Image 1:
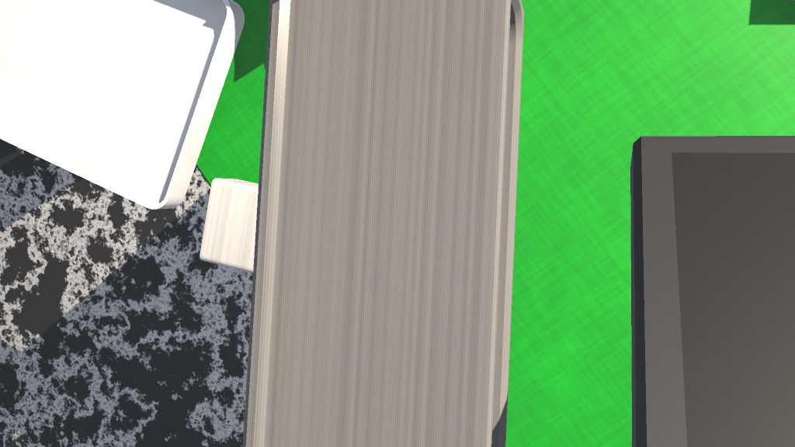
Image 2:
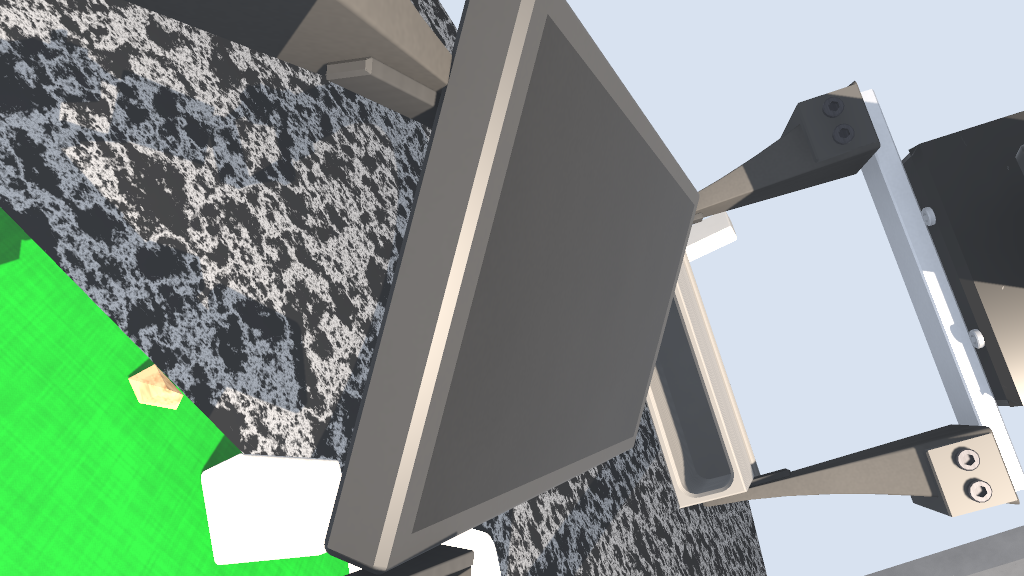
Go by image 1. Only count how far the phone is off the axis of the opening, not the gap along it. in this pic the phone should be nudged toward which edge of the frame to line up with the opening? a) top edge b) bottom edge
a
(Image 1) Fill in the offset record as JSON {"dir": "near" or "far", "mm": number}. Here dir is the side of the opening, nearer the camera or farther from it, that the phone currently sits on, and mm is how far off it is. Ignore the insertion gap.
{"dir": "near", "mm": 1.6}
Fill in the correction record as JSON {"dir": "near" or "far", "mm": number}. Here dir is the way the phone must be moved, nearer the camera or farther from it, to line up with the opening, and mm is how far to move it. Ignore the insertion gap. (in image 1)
{"dir": "far", "mm": 1.6}
